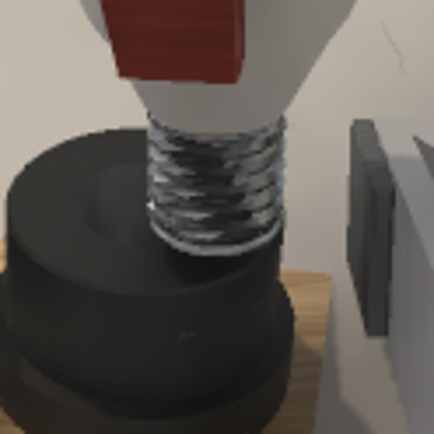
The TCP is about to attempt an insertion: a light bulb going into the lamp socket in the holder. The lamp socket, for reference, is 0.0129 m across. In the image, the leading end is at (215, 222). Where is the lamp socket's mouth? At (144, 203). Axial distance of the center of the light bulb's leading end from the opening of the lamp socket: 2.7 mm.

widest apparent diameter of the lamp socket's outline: 141 px
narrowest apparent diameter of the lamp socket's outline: 83 px
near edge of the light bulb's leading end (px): (214, 258)
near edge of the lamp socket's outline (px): (141, 245)
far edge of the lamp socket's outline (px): (148, 163)
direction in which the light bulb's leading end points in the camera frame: [0.03, 0.87, 0.49]
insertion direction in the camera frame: [-0.02, 0.82, 0.57]
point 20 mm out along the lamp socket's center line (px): (152, 12)
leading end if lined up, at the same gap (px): (145, 179)
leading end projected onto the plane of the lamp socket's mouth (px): (213, 247)
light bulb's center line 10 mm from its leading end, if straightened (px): (222, 127)
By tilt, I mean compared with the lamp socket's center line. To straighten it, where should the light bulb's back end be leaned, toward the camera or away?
It should be leaned toward the camera.
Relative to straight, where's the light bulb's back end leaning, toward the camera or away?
It's leaning away from the camera.
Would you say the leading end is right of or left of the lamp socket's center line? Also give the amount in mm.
right, 6 mm
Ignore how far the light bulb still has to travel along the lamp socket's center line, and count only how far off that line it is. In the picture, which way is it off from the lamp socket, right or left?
right
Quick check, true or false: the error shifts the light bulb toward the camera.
True
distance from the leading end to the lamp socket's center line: 9 mm
